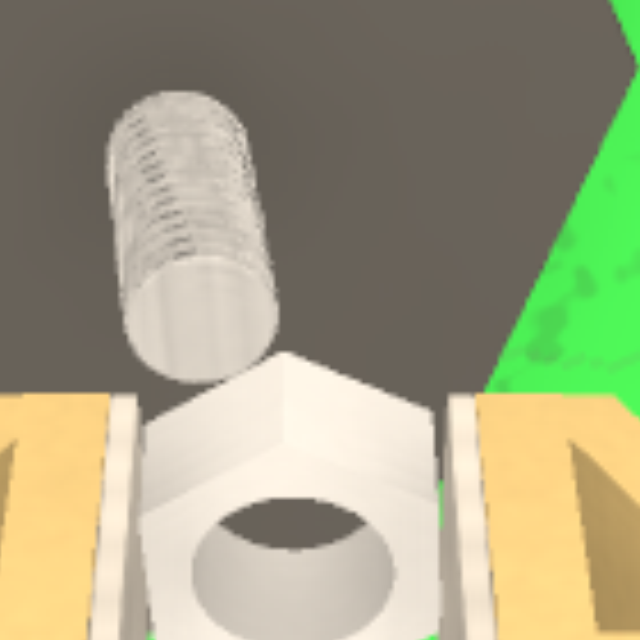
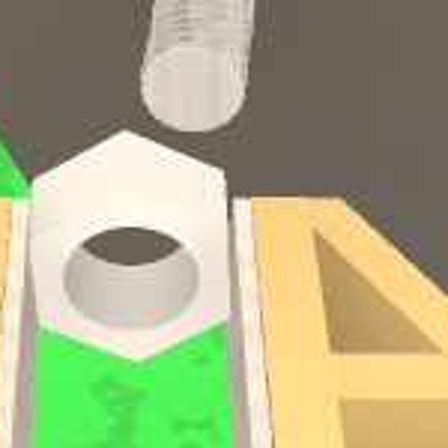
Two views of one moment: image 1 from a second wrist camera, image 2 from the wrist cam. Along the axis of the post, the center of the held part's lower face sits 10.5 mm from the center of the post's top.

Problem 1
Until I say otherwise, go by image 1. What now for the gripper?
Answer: Tilt the held part's tail end 7 degrees to the right, pivoting on its leading end. Shift the held part 2.3 mm to the left. Then guide it straight on.

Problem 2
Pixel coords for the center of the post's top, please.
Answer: (202, 323)

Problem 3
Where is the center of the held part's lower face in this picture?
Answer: (292, 476)

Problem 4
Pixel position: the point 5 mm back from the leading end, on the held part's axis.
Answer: (292, 573)

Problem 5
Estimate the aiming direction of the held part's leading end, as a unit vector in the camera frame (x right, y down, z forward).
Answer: [0.00, -0.69, 0.73]

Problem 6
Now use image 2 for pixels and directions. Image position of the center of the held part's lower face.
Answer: (131, 215)

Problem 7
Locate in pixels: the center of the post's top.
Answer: (191, 91)

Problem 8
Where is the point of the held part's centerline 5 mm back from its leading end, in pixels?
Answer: (131, 278)

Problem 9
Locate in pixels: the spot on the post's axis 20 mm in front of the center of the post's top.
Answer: (155, 336)

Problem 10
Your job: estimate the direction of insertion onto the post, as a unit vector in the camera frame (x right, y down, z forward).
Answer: [0.11, -0.69, 0.71]

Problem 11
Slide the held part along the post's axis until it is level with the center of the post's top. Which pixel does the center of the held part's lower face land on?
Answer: (152, 98)

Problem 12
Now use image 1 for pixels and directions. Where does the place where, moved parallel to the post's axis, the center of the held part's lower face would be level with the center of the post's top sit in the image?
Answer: (261, 304)

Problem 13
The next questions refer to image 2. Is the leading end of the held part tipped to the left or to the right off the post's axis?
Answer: Left

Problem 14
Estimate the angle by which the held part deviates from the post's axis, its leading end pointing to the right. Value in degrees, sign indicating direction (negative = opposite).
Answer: -6
